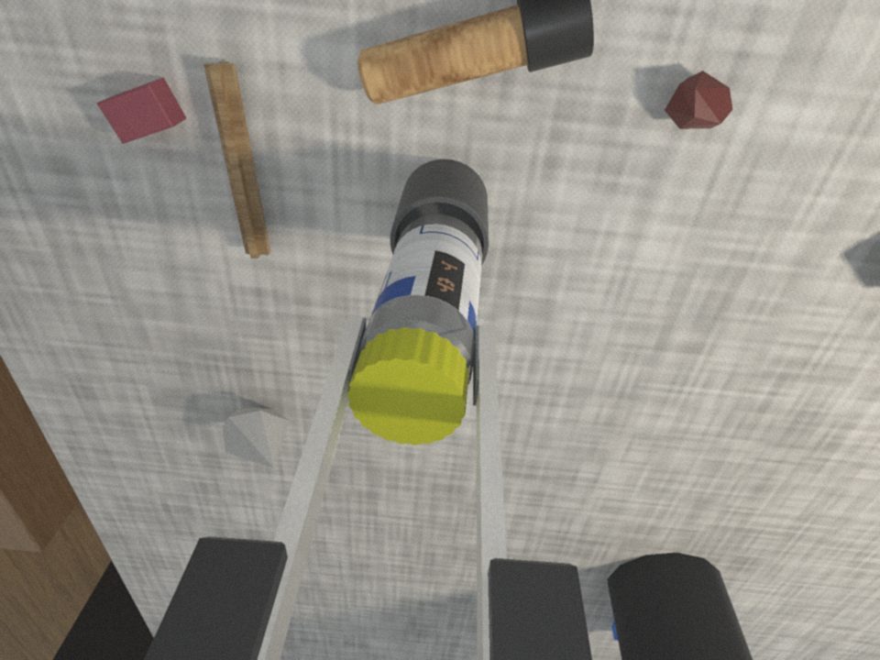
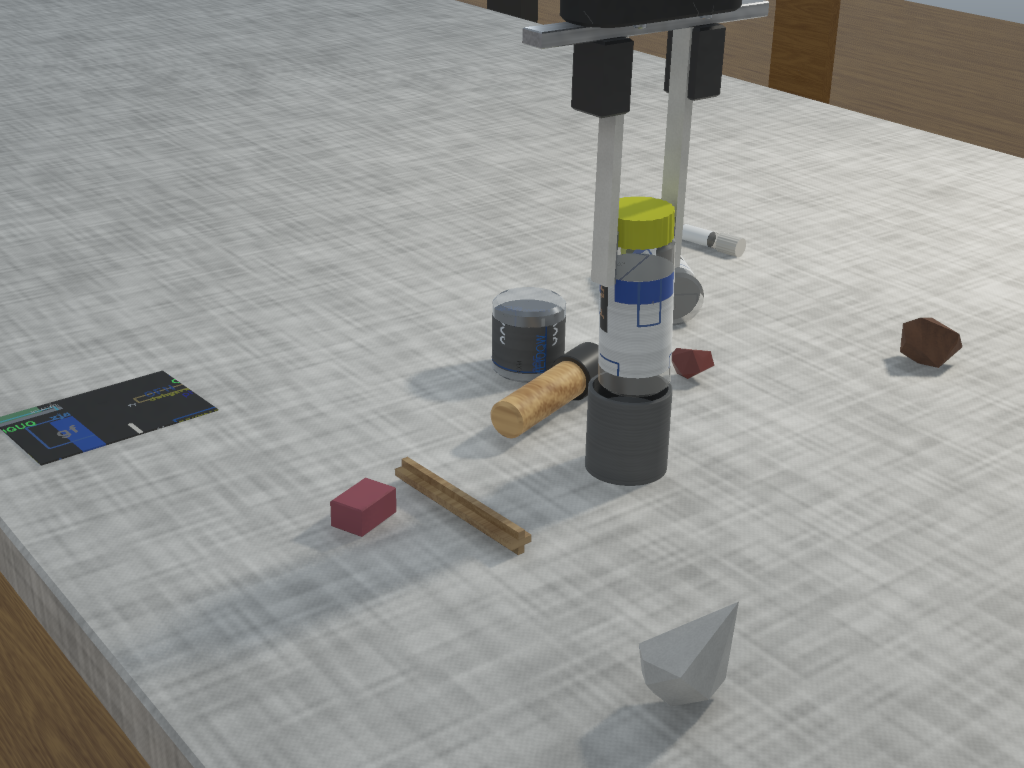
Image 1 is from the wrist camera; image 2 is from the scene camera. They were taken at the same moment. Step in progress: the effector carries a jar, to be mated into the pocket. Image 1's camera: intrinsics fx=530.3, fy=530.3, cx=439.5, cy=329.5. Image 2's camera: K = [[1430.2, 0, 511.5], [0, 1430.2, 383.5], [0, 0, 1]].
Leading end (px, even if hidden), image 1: (439, 251)
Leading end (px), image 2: (634, 382)
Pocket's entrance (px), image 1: (439, 244)
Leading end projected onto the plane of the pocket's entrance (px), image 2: (634, 387)
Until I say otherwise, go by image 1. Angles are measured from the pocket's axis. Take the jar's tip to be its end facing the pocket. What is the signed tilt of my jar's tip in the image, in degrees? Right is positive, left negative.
2°
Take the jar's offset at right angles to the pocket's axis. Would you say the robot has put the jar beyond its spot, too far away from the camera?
Yes
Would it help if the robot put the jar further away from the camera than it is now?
No
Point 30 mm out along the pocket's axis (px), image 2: (634, 320)
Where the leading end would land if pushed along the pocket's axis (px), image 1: (440, 248)
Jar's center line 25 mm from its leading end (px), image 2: (635, 329)
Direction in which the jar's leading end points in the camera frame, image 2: [0.02, 0.89, 0.45]
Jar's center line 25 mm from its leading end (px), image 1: (431, 288)
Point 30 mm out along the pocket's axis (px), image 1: (433, 289)
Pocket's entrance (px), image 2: (630, 386)
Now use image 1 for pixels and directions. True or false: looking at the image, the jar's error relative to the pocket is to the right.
True
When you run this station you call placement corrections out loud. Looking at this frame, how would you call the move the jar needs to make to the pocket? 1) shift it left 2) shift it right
1
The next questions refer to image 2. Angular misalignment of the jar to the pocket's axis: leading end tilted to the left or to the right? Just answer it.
Right
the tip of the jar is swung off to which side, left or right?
right
